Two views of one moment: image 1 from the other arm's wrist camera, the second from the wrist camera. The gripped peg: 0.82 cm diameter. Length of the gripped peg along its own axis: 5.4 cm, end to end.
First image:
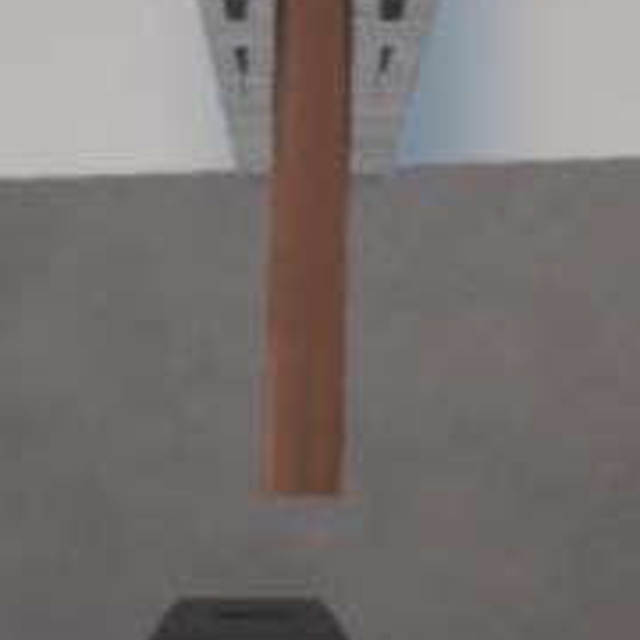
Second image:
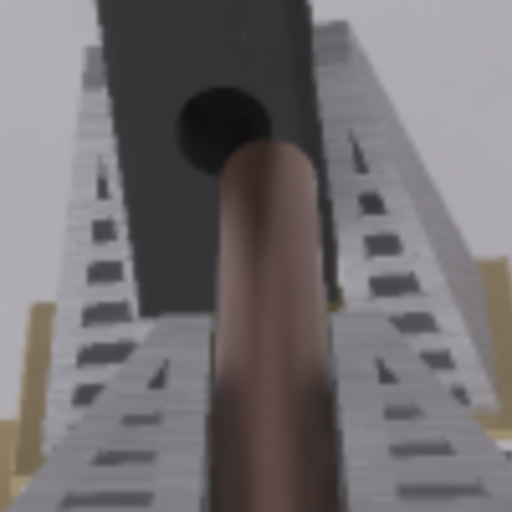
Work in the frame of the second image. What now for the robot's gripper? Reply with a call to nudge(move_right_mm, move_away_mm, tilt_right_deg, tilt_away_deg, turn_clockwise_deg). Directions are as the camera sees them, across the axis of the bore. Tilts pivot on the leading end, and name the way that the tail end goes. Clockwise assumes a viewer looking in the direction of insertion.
nudge(-4.4, 0.7, -2, 0, 0)
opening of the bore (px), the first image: (257, 615)
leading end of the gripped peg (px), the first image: (302, 495)
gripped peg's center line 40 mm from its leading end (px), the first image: (312, 103)
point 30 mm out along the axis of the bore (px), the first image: (257, 313)
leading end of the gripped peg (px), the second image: (268, 183)
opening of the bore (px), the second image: (223, 131)
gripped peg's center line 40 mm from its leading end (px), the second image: (273, 448)
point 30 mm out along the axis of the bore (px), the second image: (205, 289)
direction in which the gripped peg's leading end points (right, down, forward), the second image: [-0.03, -0.22, 0.98]
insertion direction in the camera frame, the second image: [0.01, -0.21, 0.98]
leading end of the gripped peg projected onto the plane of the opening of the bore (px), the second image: (272, 128)
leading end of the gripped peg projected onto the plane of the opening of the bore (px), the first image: (302, 615)
